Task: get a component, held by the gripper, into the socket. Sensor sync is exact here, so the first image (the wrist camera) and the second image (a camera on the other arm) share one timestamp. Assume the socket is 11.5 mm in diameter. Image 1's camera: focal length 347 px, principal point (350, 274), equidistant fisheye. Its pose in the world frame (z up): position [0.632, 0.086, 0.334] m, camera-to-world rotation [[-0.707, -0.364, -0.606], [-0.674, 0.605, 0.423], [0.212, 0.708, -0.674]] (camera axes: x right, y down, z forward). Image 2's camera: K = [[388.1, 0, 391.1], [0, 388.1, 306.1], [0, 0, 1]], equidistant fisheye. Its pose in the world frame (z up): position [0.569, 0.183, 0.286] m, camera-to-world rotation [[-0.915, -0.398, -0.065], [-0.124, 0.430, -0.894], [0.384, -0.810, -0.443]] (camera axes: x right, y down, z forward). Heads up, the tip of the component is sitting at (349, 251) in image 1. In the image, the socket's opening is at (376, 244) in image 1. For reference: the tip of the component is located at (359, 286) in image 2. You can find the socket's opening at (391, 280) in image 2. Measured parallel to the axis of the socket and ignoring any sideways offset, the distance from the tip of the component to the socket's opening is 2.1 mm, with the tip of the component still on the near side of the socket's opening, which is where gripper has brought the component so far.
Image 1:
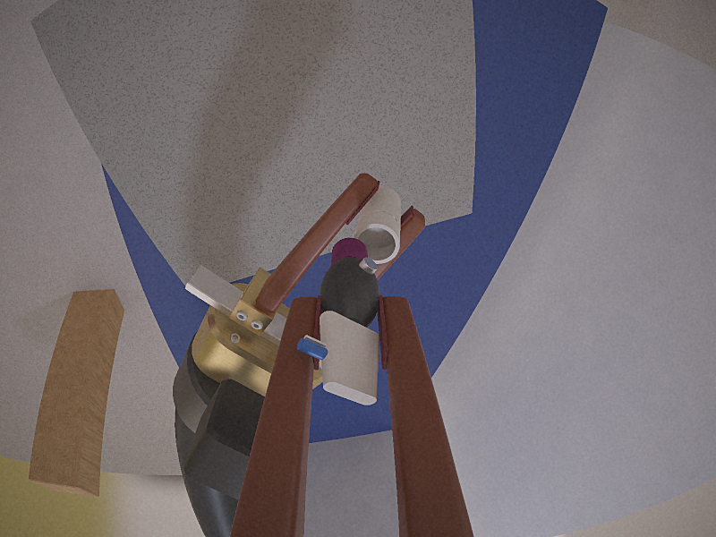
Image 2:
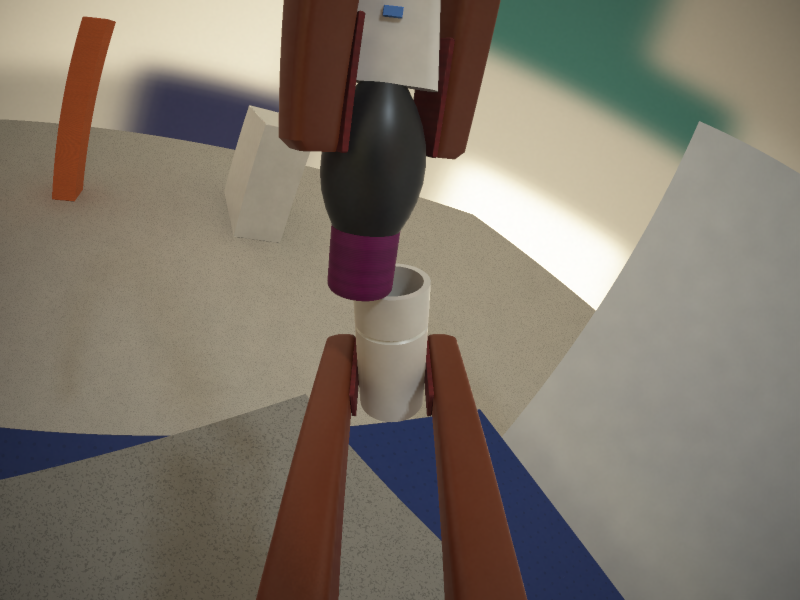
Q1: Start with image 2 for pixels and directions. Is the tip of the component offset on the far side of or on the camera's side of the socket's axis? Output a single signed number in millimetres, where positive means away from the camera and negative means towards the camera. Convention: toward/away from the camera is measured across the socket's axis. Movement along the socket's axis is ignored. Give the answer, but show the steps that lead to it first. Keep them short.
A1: Image 2: tip at (359, 286), socket at (391, 280)
Image 1: tip at (349, 251), socket at (376, 244)
Let g be the gap along the axis, d the offset away from image 2's camera, and s the offset to the right in image 2
s ≈ -5.5 mm
In image 2 it looks -1.1 mm out along the axis: 0.88 g + 0.47 d + 0.02 s = -1.1
In image 1 it looks 3.4 mm out along the axis: 0.52 g - 0.76 d + 0.39 s = 3.4
Solving: g = 2.0 mm, d = -5.9 mm
Answer: -5.9
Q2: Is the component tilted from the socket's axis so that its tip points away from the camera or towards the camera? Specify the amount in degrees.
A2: Towards, 4°
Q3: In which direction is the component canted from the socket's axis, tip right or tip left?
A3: Left
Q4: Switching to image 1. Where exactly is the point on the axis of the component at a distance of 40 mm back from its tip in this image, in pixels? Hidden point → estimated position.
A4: (350, 355)
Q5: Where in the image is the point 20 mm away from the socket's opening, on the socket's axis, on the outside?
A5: (370, 284)
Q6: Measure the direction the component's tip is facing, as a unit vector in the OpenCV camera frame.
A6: [-0.01, -0.60, 0.80]
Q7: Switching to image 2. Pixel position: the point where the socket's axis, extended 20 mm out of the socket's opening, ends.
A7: (391, 169)
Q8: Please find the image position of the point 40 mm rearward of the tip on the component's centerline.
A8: (390, 30)
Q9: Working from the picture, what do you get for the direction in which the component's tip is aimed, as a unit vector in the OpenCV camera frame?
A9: [-0.13, 0.88, 0.46]
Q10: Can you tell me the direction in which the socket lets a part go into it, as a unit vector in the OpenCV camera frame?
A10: [0.00, 0.85, 0.53]
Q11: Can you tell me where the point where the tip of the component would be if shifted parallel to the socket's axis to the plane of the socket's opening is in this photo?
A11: (360, 297)
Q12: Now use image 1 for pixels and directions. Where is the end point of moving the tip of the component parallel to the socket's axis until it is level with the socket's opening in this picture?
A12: (350, 248)
